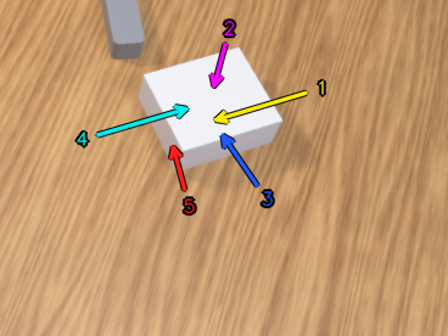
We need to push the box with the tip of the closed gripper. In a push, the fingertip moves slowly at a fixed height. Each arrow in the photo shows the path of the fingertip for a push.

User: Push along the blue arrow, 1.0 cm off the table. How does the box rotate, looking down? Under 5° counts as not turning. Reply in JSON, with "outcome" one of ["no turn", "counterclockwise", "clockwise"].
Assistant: {"outcome": "no turn"}
